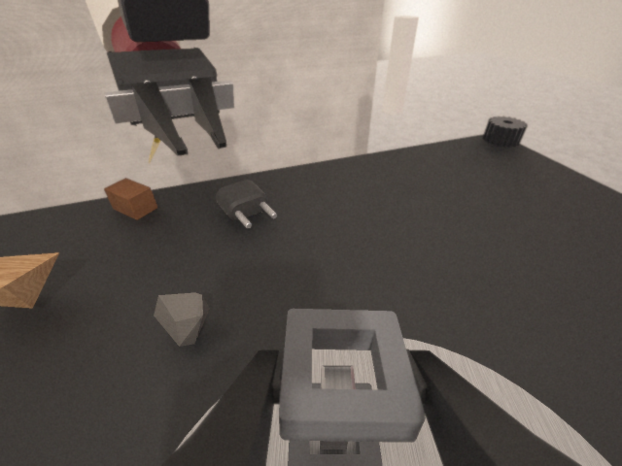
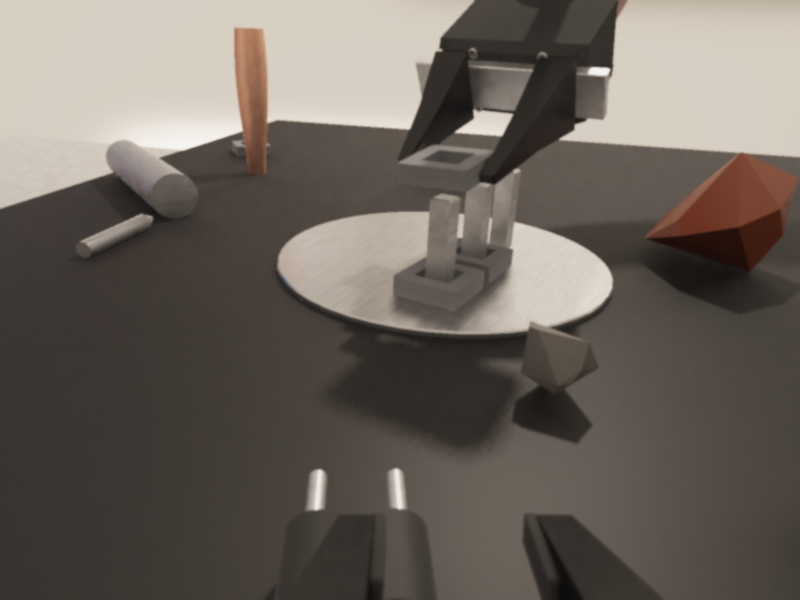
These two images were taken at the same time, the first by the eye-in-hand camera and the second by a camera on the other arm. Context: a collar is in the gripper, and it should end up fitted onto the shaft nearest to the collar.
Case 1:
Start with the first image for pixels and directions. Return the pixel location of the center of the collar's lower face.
[343, 377]
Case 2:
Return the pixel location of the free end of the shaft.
[338, 379]
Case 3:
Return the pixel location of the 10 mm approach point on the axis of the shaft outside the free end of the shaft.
[340, 361]
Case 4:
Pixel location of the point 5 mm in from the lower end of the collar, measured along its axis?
[345, 365]
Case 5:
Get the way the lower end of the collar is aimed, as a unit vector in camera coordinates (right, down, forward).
[-0.04, 0.84, 0.55]
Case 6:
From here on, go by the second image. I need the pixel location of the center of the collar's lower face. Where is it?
[448, 177]
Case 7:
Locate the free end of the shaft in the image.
[445, 196]
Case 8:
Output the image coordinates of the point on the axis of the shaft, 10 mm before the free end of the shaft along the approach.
[447, 173]
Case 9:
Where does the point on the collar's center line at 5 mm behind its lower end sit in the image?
[448, 165]
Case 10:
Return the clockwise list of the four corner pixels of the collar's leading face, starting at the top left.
[398, 184], [433, 164], [497, 171], [466, 193]
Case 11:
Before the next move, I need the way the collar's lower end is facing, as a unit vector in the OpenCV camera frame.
[0.05, 0.88, 0.48]
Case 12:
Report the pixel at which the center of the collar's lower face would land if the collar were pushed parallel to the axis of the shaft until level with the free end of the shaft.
[447, 195]
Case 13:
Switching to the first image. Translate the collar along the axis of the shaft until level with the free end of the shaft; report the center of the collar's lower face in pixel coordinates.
[341, 390]
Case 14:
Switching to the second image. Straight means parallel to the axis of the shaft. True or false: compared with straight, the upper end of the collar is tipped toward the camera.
True
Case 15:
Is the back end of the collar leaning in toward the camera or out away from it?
toward
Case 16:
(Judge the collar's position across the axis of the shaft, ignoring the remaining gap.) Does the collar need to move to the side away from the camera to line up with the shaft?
No
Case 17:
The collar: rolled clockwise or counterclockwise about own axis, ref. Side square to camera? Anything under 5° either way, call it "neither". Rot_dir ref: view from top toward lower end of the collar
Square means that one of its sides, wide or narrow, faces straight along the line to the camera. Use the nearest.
Clockwise
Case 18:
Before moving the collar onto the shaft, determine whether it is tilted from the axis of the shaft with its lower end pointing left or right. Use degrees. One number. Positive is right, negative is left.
+5
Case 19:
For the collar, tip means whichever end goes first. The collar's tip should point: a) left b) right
a
